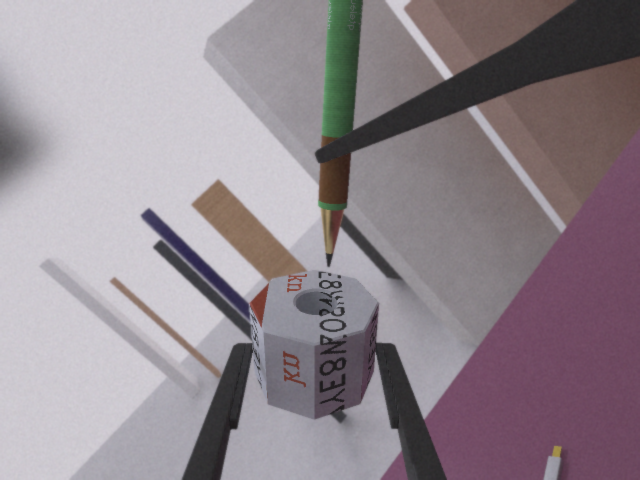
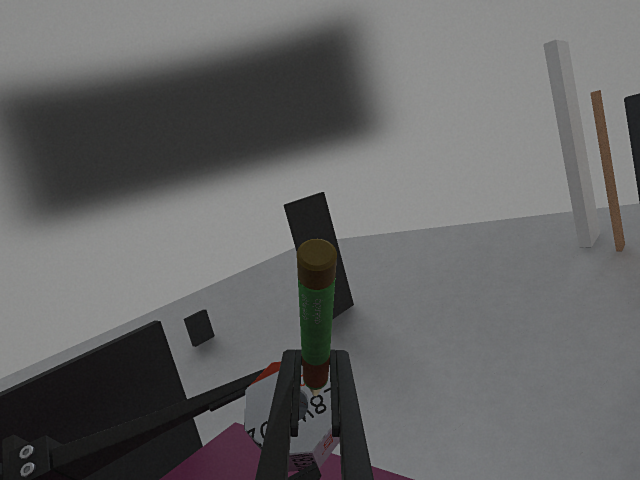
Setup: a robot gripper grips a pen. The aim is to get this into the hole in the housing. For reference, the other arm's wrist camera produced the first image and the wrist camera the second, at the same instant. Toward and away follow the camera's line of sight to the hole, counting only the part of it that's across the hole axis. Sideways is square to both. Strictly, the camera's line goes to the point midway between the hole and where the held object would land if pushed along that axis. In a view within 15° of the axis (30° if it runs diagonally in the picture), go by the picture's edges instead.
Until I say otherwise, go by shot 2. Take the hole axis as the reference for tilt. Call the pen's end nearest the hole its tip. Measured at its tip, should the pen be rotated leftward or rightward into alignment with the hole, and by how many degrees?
Rightward, 5°
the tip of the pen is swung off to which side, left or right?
left
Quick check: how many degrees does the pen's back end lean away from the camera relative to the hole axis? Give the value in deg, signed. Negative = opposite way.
-2
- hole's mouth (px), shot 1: x=316, y=301
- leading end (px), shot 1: x=328, y=266
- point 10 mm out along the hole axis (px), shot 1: x=316, y=277
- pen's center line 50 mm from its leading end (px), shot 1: x=337, y=130
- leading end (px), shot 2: x=315, y=397
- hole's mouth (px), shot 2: x=291, y=405
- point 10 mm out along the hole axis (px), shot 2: x=288, y=397
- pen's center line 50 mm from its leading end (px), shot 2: x=315, y=349
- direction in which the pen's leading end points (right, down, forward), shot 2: [-0.01, 0.62, 0.78]
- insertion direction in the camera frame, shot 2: [0.09, 0.62, 0.78]
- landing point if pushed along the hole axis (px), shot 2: x=317, y=403
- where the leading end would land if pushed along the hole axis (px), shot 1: x=328, y=285
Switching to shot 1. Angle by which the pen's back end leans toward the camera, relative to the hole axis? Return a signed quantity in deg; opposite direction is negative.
-5
